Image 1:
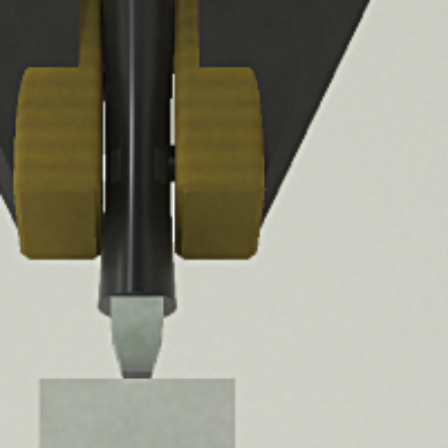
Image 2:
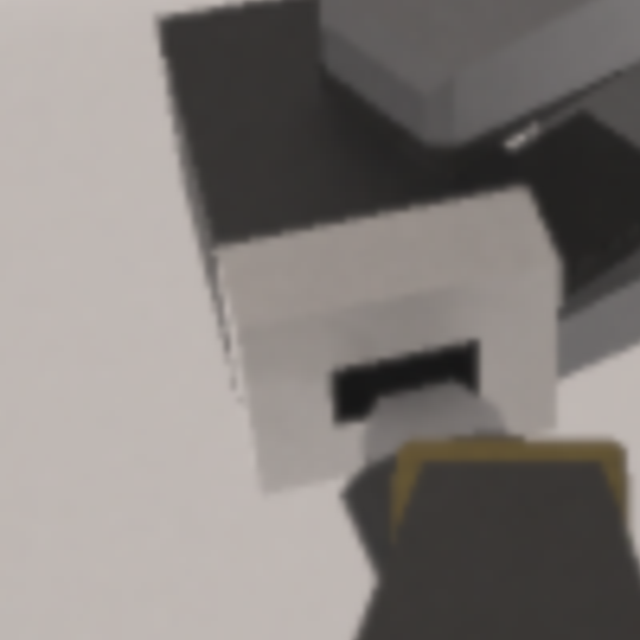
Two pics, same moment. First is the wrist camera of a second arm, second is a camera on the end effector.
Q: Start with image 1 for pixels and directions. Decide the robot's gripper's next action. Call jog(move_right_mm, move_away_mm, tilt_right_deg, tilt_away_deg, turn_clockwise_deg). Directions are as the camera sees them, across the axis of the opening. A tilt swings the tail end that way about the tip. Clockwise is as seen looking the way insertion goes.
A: jog(0.0, 0.3, 0, 0, 0)
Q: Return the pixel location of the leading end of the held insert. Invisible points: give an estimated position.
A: (136, 376)
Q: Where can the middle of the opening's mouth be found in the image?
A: (136, 397)
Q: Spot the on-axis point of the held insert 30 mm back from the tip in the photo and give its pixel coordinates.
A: (138, 6)
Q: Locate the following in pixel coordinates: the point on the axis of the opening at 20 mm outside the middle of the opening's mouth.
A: (136, 147)
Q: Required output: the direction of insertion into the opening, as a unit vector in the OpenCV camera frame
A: [0.00, 0.99, -0.15]
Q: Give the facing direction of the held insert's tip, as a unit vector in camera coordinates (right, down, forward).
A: [-0.01, 0.99, -0.16]
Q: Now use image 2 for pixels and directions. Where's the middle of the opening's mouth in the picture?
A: (405, 383)
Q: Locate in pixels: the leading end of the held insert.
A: (417, 402)
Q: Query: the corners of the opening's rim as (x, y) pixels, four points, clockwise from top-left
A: (328, 370), (478, 338), (479, 395), (334, 427)
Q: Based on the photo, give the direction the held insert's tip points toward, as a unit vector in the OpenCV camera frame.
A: [-0.27, -0.69, 0.66]
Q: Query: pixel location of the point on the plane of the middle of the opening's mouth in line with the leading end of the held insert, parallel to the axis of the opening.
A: (410, 382)
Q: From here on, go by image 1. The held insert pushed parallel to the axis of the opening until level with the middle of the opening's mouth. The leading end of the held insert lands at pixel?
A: (136, 396)
